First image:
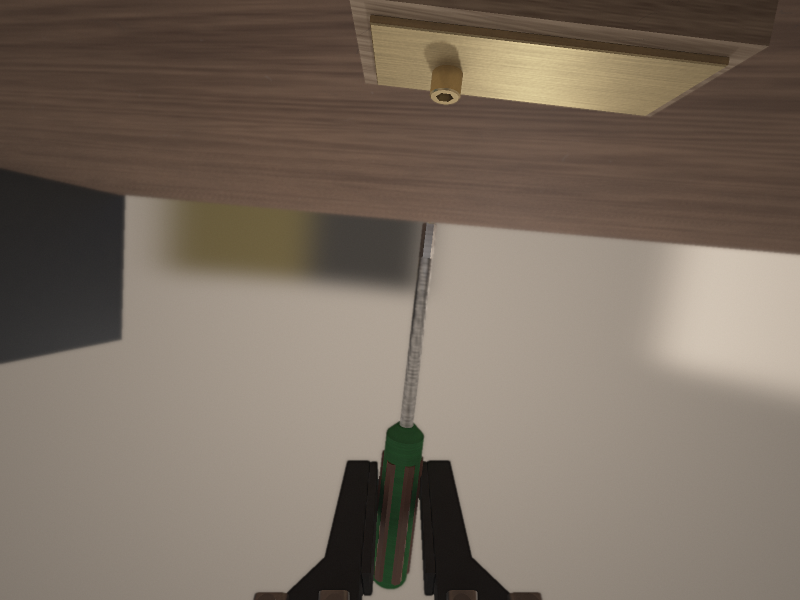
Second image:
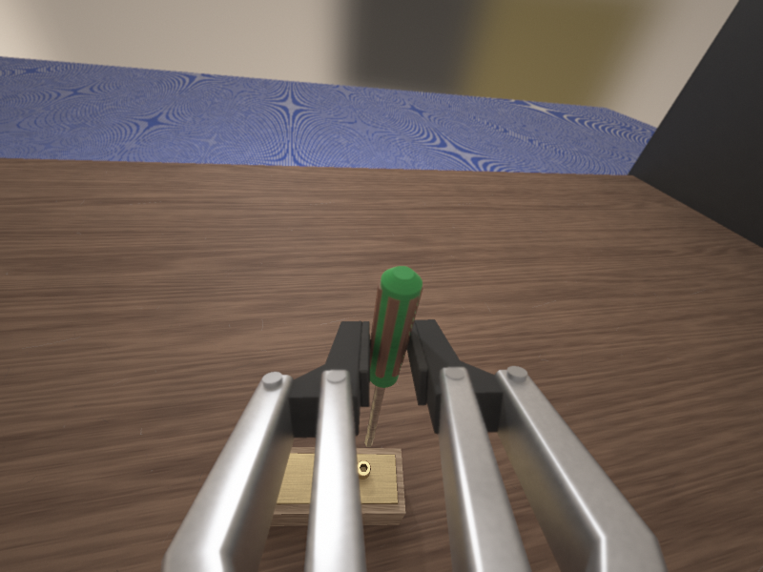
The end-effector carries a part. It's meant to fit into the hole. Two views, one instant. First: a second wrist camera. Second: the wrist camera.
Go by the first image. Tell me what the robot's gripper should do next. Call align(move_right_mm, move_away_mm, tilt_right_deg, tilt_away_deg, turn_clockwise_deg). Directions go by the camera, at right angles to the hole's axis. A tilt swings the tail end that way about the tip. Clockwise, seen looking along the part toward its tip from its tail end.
align(0.0, -0.1, 0, 0, 0)

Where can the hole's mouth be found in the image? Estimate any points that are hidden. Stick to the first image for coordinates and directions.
(444, 97)

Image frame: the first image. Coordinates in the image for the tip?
(429, 223)

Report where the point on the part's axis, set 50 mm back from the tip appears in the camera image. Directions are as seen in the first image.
(410, 389)

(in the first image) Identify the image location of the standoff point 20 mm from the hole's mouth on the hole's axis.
(436, 171)

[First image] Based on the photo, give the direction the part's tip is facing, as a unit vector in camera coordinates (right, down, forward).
[0.11, -0.99, -0.10]

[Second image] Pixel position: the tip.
(368, 443)

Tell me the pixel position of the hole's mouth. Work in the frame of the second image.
(363, 467)

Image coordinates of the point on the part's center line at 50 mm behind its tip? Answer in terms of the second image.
(378, 392)

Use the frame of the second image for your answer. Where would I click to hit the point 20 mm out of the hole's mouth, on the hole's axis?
(366, 454)

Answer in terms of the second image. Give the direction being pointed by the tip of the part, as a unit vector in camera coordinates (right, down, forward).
[-0.11, 0.74, 0.66]

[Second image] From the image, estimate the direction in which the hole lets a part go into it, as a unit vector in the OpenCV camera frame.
[-0.11, 0.74, 0.66]

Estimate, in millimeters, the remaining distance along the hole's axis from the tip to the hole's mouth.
35 mm

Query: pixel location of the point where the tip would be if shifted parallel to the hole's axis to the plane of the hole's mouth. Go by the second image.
(363, 467)

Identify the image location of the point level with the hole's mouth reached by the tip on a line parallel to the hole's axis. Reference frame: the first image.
(444, 97)
